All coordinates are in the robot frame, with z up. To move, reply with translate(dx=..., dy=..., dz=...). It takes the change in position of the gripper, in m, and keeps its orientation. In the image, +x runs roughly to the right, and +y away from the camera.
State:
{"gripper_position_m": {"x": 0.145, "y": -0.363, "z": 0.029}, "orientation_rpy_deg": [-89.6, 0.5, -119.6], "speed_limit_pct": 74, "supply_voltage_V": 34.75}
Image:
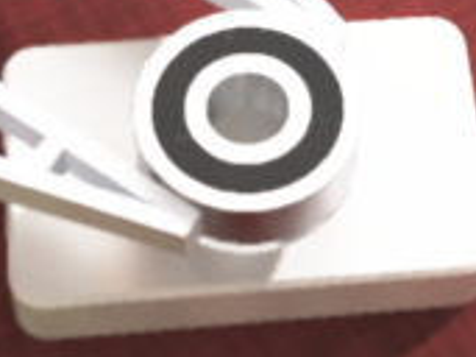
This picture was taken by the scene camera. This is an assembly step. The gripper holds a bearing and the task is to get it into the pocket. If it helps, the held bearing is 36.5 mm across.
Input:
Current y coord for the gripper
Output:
-0.363 m

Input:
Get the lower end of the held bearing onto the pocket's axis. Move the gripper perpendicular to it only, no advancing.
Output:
translate(dx=-0.001, dy=0.004, dz=0.000)
